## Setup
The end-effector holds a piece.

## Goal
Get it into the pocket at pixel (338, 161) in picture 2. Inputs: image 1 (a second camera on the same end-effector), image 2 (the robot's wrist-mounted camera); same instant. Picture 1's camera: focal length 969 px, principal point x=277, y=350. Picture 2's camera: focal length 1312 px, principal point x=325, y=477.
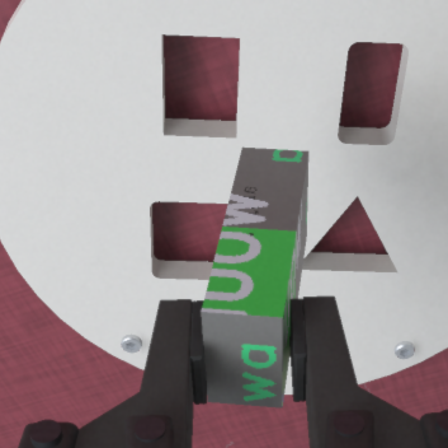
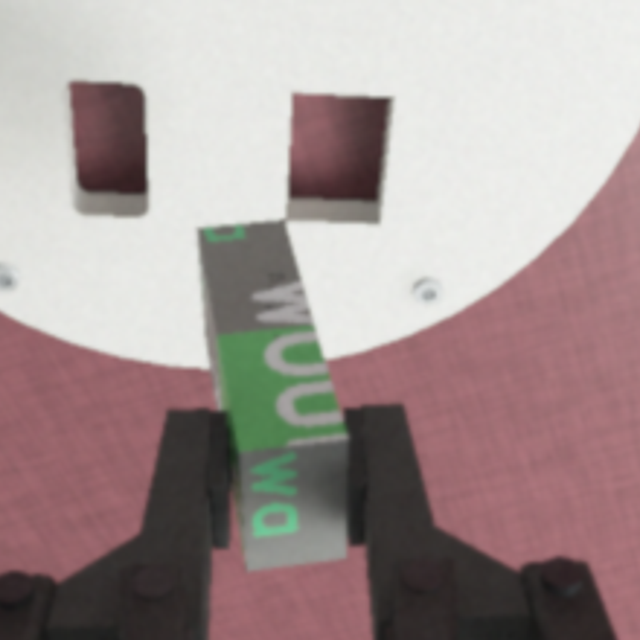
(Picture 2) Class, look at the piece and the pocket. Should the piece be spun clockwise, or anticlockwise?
clockwise

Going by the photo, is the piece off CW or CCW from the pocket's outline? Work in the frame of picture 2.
It's off 4° CCW.

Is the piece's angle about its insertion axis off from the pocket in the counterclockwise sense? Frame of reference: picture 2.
Yes.

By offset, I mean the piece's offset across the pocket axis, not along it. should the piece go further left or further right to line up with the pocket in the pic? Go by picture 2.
further right

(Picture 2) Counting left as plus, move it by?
-16 mm

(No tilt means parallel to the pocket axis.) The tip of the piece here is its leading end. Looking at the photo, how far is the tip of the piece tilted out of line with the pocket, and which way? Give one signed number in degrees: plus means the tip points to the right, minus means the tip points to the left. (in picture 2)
-8°

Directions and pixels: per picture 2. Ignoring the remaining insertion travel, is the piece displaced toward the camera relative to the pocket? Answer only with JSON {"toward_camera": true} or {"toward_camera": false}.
{"toward_camera": true}

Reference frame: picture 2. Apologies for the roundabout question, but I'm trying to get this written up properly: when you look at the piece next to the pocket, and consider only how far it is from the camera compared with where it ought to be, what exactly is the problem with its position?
It's too close to the camera

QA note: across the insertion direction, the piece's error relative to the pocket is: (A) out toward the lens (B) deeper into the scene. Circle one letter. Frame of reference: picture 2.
A
